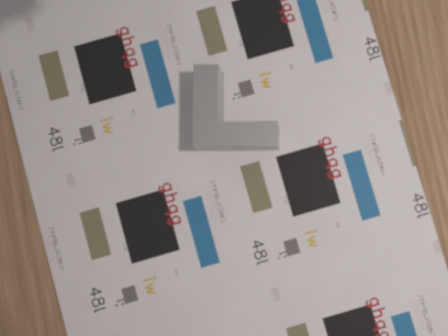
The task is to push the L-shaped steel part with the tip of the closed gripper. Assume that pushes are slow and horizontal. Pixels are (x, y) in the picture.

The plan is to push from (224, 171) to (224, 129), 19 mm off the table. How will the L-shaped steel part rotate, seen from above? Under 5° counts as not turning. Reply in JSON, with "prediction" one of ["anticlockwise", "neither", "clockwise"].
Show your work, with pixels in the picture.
In the picture, it goes mostly up.
The center of mass is at (225, 120).
The push's line passes through the center of mass.
Pushing up, through the center of mass, slides it with almost no turn.
Answer: {"prediction": "neither"}
